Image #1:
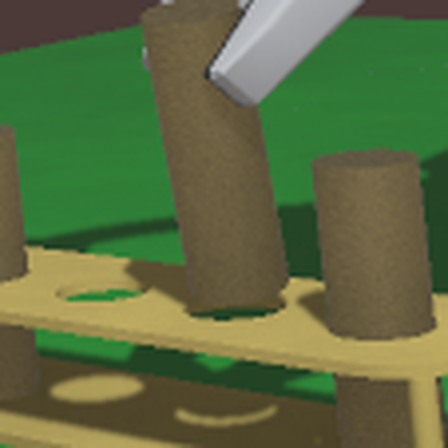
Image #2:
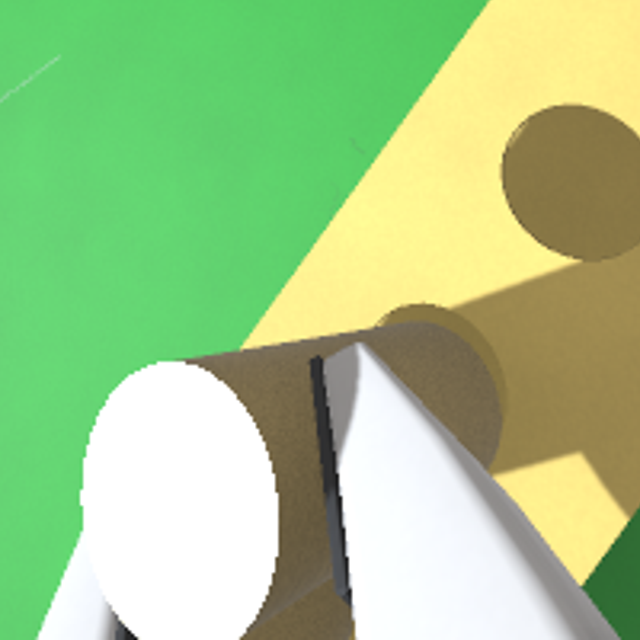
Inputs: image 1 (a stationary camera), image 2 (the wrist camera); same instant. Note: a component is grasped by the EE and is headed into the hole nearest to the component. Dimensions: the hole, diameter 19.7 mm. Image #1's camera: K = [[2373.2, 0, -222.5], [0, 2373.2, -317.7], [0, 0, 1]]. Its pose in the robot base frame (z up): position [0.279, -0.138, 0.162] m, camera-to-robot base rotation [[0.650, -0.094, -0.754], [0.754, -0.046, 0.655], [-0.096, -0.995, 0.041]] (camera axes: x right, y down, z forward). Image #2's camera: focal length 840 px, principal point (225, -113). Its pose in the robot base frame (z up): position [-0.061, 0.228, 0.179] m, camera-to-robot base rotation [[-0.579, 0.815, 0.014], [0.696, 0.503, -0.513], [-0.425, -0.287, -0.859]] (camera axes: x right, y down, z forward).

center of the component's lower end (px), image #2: (427, 403)
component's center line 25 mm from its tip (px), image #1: (217, 161)
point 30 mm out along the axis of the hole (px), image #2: (367, 448)
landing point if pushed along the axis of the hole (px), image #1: (241, 306)
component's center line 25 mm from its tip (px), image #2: (341, 436)
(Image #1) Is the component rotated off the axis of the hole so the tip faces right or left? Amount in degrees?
4.2° right
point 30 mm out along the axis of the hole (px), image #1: (218, 151)
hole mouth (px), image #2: (430, 384)
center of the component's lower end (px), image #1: (239, 285)
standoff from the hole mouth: 4.1 mm
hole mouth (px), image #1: (234, 307)
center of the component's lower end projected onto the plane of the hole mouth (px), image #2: (433, 396)
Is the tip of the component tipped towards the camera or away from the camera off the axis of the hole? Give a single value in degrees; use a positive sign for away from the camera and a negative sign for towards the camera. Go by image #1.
+8.1
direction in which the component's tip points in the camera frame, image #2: [0.55, 0.33, 0.77]
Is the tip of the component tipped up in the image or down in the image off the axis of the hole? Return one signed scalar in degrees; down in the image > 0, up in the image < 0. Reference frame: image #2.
+4.2
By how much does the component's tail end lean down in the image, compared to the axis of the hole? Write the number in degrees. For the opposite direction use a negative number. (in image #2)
-4.2
